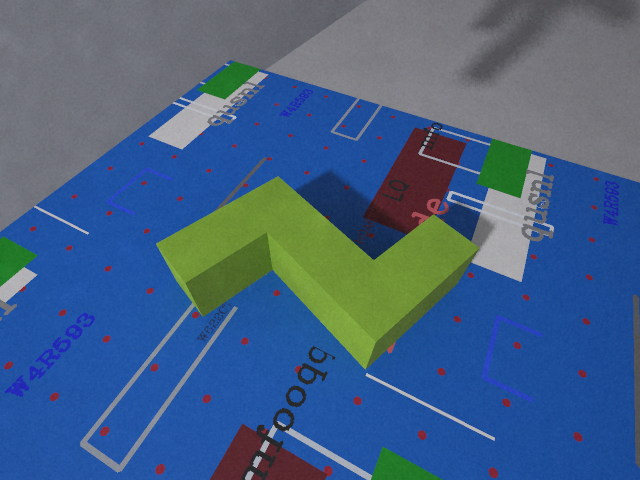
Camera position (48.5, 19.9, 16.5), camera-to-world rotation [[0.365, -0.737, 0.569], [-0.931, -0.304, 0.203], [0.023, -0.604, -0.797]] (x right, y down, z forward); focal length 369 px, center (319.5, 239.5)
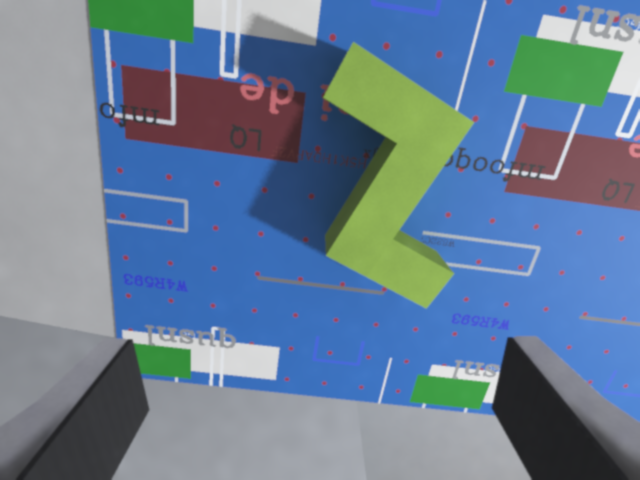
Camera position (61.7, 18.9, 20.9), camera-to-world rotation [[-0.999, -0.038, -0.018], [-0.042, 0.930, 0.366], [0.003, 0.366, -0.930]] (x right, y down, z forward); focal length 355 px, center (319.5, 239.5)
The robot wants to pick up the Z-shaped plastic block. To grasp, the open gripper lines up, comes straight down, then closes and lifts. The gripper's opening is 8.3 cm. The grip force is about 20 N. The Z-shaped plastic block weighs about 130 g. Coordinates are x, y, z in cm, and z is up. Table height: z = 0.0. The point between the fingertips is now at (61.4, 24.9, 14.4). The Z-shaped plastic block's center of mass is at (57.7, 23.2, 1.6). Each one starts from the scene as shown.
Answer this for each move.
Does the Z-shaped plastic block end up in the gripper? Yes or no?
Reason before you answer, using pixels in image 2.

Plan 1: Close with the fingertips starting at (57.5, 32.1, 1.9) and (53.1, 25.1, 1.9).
Open fingertips: (376, 325) and (467, 224)
Their height above the table: 1.9 cm
Way in: clear.
The fingers overlap it by 1.3 cm from their tips.
Width at the pads: 2.7 cm
Once gripped, the pads press on it head-on.
Weight: about 130 g
Center of mass: (389, 186), 5.8 cm horizontally from the middle of where it's gripped
The pads can hold that.
Answer: Yes

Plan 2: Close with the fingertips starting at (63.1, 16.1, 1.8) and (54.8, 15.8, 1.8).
Open fingertips: (291, 35) and (467, 35)
Their height above the table: 1.8 cm
Way in: clear.
The fingers overlap it by 1.4 cm from their tips.
They meet a corner or a slope.
That's too steep for friction to hold.
Answer: No

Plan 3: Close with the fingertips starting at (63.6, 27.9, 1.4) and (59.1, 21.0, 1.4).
Open fingertips: (282, 259) and (366, 143)
Their height above the table: 1.4 cm
Way in: a finger hits the Z-shaped plastic block at (388, 159).
Answer: No

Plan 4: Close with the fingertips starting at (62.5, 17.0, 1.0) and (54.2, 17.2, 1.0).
Open fingertips: (304, 59) and (468, 71)
Their height above the table: 1.0 cm
Way in: clear.
The fingers overlap it by 2.2 cm from their tips.
They meet a corner or a slope.
That's too steep for friction to hold.
Answer: No

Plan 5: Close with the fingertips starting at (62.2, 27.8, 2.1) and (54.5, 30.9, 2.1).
Open fingertips: (304, 263) and (427, 313)
Their height above the table: 2.1 cm
Way in: clear.
The fingers overlap it by 1.1 cm from their tips.
They meet a corner or a slope.
That's too steep for friction to hold.
Answer: No
